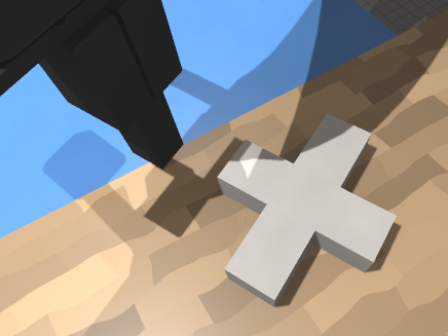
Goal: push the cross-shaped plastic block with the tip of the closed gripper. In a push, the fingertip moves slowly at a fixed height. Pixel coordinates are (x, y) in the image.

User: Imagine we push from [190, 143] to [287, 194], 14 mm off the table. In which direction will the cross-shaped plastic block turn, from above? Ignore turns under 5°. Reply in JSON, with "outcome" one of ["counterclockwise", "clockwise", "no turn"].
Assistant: {"outcome": "no turn"}
